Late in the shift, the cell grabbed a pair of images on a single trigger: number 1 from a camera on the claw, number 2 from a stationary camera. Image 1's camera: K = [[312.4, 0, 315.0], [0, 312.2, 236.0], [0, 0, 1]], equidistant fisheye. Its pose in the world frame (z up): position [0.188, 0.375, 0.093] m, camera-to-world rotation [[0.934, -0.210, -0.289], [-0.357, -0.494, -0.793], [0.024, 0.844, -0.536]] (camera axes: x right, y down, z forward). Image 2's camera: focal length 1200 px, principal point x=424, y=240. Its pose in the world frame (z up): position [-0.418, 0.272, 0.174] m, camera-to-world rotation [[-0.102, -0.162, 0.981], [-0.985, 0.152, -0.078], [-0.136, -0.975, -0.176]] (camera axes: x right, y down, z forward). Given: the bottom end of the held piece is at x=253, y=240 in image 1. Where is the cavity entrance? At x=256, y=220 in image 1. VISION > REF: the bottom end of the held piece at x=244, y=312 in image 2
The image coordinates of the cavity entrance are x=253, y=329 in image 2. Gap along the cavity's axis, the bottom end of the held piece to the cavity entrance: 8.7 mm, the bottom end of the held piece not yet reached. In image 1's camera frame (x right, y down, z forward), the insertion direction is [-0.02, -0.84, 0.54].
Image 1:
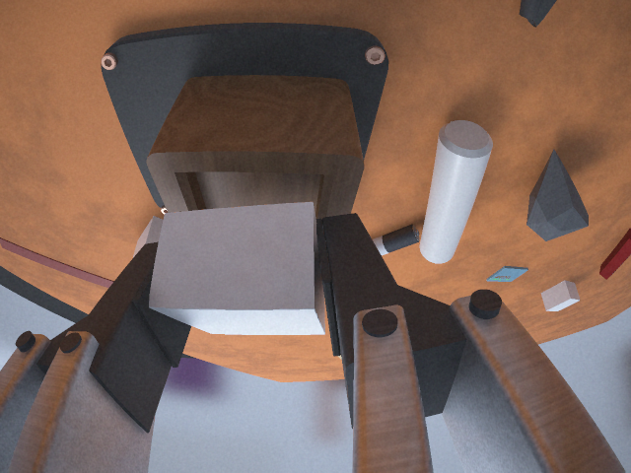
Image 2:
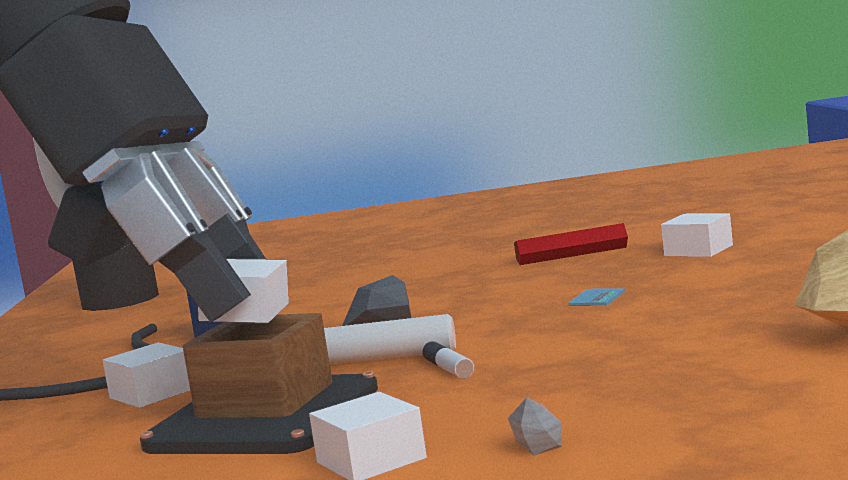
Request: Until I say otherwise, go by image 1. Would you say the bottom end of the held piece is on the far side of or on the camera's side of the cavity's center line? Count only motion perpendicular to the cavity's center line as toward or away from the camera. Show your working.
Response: Image 1: leading end at x=253, y=240, cavity at x=256, y=220
Image 2: leading end at x=244, y=312, cavity at x=253, y=329
Let g be the gap along the axis, d the offset away from image 1's camera, and s the offset to the right in image 1
s ≈ -0.4 mm
In image 1 it looks 5.2 mm out along the axis: 0.82 g + 0.57 d = 5.2
In image 2 it looks 8.8 mm out along the axis: 0.97 g - 0.14 d + 0.18 s = 8.8
Solving: g = 8.7 mm, d = -3.3 mm
So: Camera's side
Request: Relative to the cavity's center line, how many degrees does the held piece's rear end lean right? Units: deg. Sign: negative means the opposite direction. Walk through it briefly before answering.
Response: Leading end at x=253, y=240
20 mm back along its center line: x=249, y=317
If it were straight, that would be at x=247, y=314
The difference has a component of 1.5 px right
At about 4.3 px/mm, that's 1.5 / 4.3 = 0.3 mm
Its rear end leans asin(0.3 / 20) = 1° that way, so its leading end points left
So: 1
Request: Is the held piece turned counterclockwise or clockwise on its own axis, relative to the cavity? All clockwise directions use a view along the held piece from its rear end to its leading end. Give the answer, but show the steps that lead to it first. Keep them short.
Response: Across its leading end, its midline runs from x=194, y=243 to x=319, y=237
Matched to the cavity, that would run from x=190, y=238 to x=319, y=242
So it's rolled about 10° counterclockwise
So: Counterclockwise
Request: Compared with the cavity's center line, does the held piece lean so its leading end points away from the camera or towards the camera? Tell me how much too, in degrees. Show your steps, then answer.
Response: Leading end at x=253, y=240
20 mm back along its center line: x=249, y=317
If it were straight, that would be at x=247, y=314
The difference has a component of 3.0 px away from the camera
At about 1.28 px/mm, that's 3.0 / 1.28 = 2.3 mm
Its rear end leans asin(2.3 / 20) = 7° that way, so its leading end points towards the camera
So: 7° towards
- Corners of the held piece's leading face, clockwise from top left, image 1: x=164, y=212, x=313, y=201, x=323, y=261, x=216, y=265
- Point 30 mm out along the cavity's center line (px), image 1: x=248, y=324
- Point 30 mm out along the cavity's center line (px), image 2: x=243, y=268
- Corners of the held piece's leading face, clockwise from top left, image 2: x=198, y=321, x=222, y=301, x=288, y=303, x=268, y=322
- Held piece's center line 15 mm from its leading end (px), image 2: x=242, y=281
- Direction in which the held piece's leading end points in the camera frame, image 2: [0.02, 0.98, 0.22]
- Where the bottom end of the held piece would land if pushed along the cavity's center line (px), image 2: x=247, y=329
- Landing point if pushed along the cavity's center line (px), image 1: x=256, y=213
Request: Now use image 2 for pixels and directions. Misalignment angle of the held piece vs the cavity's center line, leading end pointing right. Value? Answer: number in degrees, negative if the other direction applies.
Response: -6
